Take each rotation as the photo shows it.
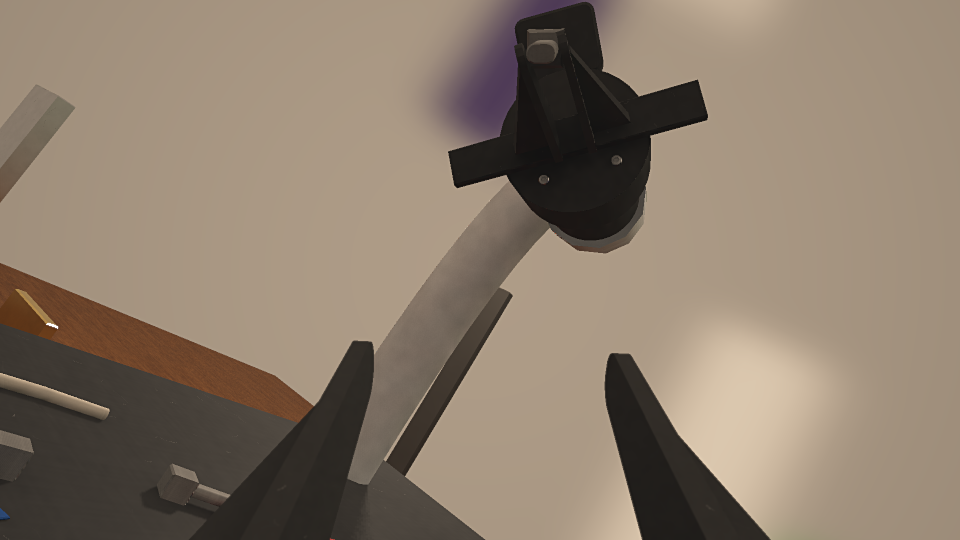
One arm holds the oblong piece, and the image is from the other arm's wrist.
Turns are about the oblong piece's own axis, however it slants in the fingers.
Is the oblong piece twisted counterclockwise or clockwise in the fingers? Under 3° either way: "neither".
Clockwise
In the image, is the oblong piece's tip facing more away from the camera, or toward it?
Toward
